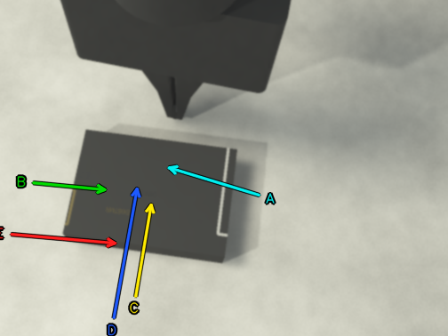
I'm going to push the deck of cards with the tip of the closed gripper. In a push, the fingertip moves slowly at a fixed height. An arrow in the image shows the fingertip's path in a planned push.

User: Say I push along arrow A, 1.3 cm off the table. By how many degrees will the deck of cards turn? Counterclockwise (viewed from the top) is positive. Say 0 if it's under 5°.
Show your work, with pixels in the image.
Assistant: The push goes from (258, 195) to (169, 167).
In the image, it goes mostly left.
The center of mass is at (152, 195).
The push's line passes above the center of mass.
Pushing left, above the center of mass, turns it counterclockwise.
Answer: 17
